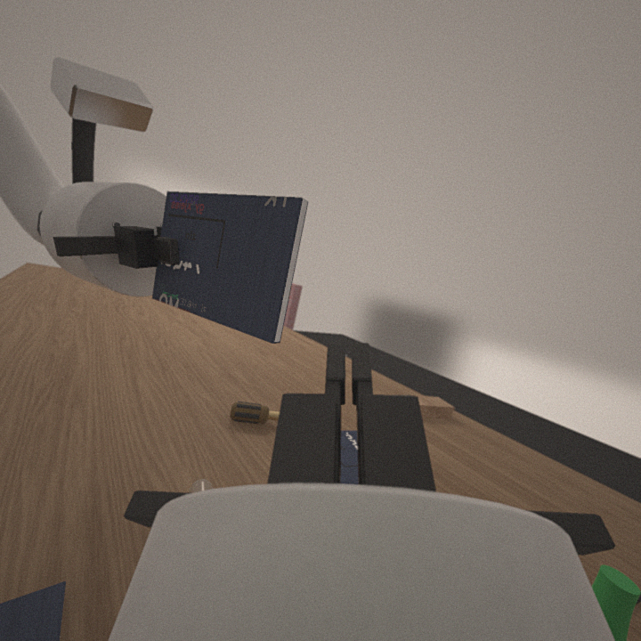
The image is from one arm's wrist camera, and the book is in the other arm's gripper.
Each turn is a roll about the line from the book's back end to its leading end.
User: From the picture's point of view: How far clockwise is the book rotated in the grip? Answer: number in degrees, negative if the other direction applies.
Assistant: 15
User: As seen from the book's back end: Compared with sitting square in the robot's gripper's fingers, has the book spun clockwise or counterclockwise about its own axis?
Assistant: counterclockwise
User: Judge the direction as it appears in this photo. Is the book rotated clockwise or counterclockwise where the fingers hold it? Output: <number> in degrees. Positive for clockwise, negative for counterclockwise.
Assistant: 15
